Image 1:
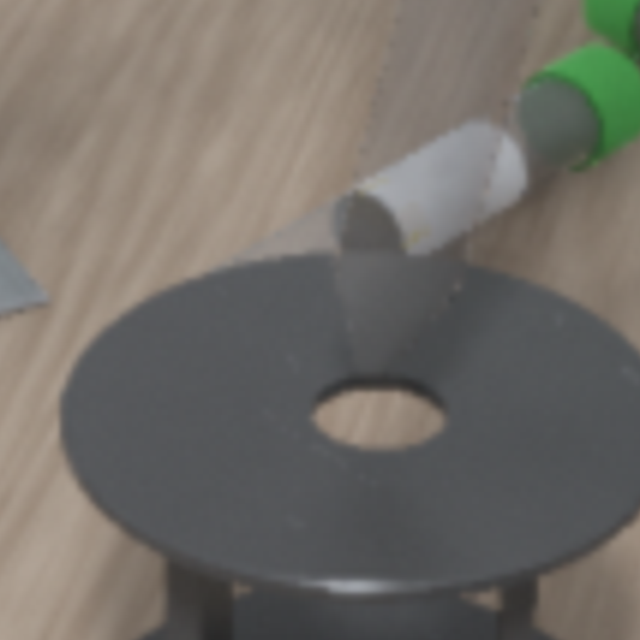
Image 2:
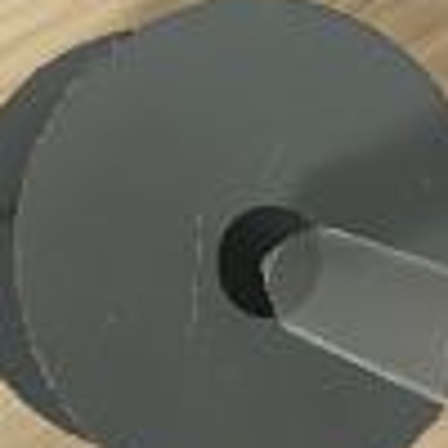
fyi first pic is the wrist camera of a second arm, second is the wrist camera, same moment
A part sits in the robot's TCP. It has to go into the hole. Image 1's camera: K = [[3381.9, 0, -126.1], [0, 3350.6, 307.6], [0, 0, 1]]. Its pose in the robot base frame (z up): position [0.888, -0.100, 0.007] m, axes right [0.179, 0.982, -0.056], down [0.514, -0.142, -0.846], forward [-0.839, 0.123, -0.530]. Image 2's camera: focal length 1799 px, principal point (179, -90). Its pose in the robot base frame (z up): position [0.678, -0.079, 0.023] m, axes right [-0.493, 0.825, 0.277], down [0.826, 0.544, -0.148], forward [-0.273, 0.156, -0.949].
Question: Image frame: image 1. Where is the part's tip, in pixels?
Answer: (371, 367)
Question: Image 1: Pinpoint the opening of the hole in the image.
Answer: (379, 410)
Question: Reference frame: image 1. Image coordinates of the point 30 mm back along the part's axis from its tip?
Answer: (451, 69)
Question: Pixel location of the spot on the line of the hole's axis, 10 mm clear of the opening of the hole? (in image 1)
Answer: (382, 314)
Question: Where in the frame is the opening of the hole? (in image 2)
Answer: (269, 262)
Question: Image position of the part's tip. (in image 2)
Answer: (273, 264)
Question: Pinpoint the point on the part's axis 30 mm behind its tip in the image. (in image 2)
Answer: (427, 326)
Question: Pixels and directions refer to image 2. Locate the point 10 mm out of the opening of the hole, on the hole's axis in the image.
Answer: (302, 265)
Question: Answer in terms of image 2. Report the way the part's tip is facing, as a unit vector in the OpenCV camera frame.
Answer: [-0.40, 0.00, 0.92]
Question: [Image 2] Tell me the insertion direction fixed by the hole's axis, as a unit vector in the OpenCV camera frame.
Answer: [-0.28, 0.15, 0.95]
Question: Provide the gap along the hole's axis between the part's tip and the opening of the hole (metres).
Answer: 0.005 m
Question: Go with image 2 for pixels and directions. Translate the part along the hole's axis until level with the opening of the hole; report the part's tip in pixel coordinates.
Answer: (257, 262)
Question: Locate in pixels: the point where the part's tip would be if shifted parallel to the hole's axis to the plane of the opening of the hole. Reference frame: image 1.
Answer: (370, 417)
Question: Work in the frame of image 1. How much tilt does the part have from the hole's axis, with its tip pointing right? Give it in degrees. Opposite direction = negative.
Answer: -11
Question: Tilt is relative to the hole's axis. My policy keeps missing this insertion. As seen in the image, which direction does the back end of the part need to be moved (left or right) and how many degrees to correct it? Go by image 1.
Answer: Left, 11 degrees
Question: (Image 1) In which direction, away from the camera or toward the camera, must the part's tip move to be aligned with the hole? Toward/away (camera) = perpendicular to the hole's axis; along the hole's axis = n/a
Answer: Away
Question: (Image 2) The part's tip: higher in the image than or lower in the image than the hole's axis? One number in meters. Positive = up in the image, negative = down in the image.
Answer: 0.000
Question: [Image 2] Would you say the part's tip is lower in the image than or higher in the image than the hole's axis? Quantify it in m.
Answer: 0.000 m
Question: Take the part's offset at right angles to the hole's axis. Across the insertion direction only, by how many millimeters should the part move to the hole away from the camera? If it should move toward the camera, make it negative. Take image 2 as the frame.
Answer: +1 mm
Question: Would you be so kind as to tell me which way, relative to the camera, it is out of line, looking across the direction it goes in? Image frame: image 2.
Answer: Toward the camera
